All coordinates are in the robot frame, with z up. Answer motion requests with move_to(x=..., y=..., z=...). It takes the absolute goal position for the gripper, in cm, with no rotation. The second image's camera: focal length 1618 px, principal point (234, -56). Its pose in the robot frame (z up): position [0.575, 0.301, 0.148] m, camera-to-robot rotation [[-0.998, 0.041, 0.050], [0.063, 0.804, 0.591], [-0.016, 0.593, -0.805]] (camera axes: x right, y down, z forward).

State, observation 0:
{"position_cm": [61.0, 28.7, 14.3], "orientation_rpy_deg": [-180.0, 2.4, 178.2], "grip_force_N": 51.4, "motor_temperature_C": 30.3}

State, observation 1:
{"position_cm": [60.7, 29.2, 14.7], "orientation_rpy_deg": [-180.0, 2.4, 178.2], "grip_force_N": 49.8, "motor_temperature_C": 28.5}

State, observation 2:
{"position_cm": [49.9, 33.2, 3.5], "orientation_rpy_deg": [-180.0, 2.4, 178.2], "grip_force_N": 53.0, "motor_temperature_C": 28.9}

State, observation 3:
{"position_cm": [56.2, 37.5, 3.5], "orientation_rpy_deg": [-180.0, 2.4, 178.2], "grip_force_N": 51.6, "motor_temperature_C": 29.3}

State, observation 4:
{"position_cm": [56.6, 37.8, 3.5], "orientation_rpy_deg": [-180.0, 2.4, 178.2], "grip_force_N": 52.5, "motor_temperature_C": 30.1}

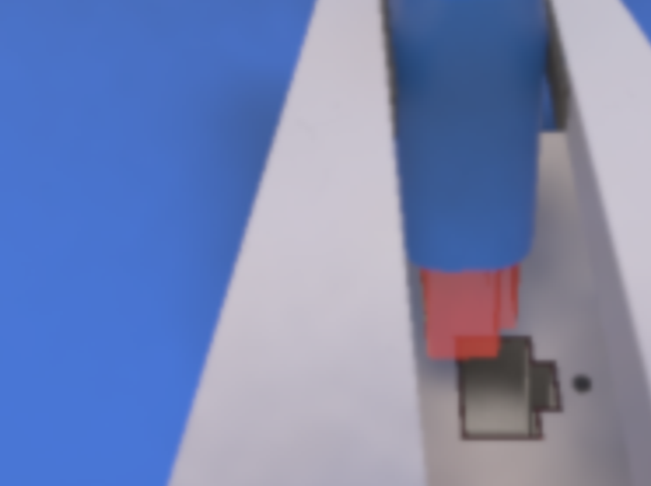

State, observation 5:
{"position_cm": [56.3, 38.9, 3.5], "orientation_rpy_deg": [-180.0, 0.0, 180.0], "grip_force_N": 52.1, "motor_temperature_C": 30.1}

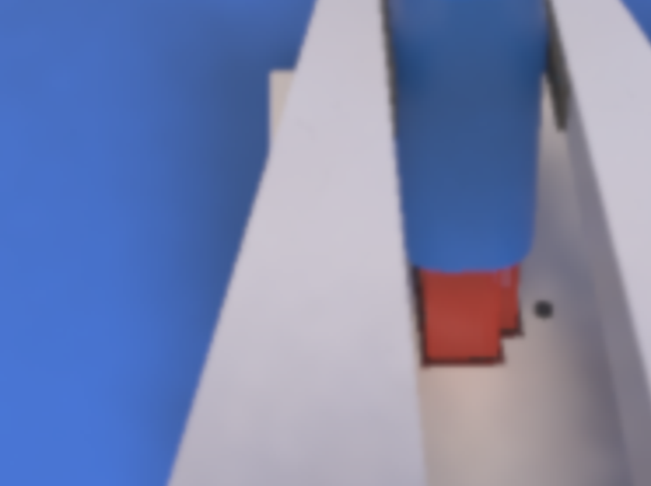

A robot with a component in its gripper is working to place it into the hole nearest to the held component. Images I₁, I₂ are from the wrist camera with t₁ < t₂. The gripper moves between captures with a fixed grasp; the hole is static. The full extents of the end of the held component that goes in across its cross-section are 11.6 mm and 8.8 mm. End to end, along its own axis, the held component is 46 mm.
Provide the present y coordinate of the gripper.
38.9 cm

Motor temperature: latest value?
30.1 C

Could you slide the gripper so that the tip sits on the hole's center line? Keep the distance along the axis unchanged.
move_to(x=56.3, y=38.9, z=3.5)
